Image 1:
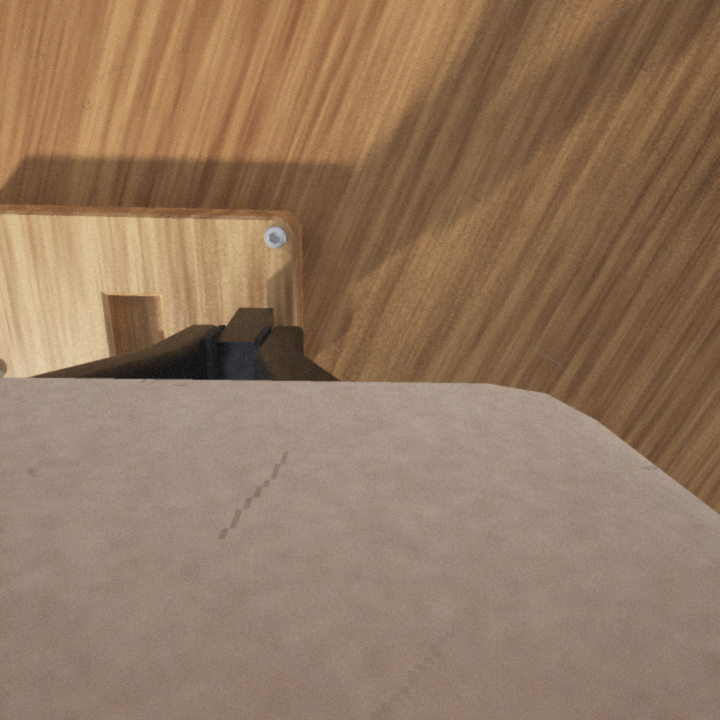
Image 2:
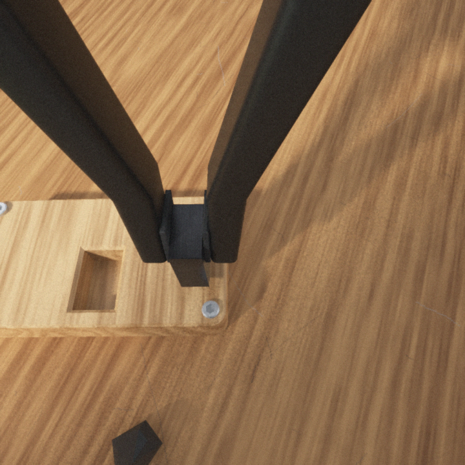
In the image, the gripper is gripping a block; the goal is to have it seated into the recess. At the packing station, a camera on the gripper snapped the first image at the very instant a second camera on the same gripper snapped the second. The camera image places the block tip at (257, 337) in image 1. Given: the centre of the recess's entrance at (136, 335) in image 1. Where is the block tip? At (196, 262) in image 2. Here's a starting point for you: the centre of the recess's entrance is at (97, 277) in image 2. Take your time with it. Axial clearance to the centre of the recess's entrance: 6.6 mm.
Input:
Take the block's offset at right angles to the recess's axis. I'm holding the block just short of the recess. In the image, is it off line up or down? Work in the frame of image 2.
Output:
up
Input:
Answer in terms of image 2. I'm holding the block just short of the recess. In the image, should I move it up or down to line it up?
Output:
down
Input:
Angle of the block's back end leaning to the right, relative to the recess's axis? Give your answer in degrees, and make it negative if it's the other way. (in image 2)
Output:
1
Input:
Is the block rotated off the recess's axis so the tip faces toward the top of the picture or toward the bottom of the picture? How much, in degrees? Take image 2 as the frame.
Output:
up, 2°
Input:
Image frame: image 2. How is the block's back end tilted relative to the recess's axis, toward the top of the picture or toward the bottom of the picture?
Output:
down
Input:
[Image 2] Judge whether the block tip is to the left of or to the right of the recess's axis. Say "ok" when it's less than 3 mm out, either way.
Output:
right
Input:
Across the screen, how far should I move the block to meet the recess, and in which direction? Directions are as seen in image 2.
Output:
38 mm to the left
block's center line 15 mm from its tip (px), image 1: (248, 357)
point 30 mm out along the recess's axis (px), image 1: (90, 372)
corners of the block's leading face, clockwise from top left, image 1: (239, 307), (273, 307), (275, 366), (242, 365)
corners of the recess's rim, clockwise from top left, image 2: (83, 249), (122, 248), (113, 308), (70, 309)
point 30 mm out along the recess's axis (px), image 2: (62, 243)
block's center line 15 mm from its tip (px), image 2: (191, 246)
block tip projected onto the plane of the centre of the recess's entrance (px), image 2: (198, 269)
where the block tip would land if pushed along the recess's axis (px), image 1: (262, 330)
